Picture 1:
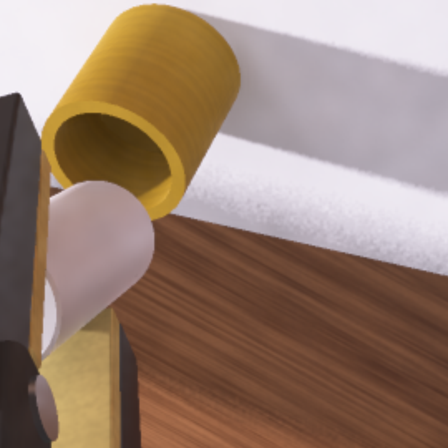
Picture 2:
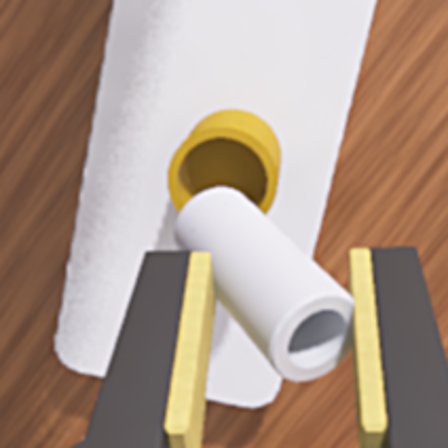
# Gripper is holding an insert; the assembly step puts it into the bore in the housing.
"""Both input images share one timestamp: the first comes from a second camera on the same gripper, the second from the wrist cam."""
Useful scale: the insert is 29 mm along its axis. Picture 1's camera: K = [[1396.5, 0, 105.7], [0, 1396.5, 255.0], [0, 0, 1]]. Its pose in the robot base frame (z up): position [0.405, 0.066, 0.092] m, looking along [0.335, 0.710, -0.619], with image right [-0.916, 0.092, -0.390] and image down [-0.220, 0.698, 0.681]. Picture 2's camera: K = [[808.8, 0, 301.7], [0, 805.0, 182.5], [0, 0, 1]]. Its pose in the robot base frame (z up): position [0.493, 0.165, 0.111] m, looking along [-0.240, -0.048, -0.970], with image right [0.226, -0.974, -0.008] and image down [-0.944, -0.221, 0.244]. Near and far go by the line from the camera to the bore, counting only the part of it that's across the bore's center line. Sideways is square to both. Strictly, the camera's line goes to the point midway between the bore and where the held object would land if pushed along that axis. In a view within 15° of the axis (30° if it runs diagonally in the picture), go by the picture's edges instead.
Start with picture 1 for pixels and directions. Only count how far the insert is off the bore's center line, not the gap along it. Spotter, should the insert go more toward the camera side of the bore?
No
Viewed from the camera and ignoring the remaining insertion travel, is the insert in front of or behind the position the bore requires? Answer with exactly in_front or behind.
in_front
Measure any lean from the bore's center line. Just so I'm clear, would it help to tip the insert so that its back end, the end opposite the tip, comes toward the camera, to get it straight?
No
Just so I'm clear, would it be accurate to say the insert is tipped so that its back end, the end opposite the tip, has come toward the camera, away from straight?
Yes
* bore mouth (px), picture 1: (112, 163)
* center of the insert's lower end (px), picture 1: (98, 237)
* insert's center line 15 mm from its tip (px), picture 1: (50, 270)
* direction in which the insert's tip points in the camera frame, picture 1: [0.30, -0.22, 0.93]
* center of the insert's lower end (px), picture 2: (213, 227)
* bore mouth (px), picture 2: (222, 181)
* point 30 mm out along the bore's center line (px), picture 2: (196, 241)
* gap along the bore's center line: 12.1 mm
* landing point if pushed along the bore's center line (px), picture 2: (222, 204)
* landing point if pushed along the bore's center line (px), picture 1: (141, 164)
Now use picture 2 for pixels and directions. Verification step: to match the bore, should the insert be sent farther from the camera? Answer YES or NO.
NO
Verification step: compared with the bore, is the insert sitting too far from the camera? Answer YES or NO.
YES
